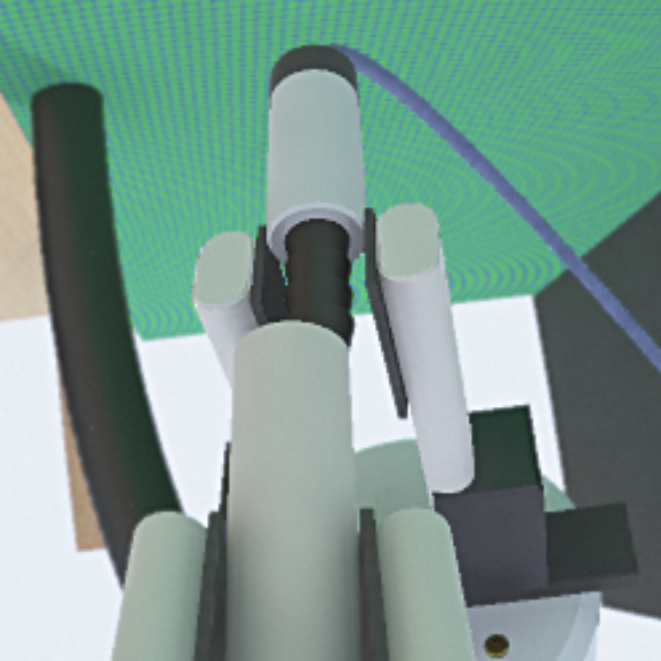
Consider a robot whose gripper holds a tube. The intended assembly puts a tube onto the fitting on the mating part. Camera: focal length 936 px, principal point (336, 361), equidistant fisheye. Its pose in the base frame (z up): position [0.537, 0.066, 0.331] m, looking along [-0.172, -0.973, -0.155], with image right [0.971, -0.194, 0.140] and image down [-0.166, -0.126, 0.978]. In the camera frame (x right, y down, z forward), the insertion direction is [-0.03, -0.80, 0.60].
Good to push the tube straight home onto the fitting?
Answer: Not yet. Move the tube 3.7 mm right. Then guide it straight on.
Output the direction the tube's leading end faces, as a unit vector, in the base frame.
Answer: [0.00, -0.47, -0.88]
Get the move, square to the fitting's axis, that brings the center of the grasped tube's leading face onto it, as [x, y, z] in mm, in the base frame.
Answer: [3.6, -0.8, 0.4]
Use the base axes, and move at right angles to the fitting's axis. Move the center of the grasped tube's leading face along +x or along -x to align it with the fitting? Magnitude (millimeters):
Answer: +x, 3.6 mm
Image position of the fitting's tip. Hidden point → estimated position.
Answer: (320, 354)
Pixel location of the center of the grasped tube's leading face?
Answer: (291, 356)
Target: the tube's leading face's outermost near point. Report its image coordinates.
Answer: (290, 319)
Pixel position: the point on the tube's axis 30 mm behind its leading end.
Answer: (293, 574)
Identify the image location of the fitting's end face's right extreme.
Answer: (349, 354)
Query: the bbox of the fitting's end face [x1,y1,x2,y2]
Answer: [291, 336, 349, 371]
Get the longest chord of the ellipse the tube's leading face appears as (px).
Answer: 115 px
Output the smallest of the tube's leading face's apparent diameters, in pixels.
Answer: 69 px
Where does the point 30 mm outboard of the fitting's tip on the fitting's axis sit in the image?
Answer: (326, 572)
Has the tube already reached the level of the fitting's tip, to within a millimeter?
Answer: yes
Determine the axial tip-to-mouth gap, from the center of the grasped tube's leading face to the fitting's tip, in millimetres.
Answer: 0.2 mm
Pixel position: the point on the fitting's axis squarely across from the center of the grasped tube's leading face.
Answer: (320, 355)
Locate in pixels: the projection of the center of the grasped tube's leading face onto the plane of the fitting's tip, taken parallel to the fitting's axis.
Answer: (291, 355)
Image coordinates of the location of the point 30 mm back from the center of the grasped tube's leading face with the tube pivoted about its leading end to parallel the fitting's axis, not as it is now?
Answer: (293, 574)
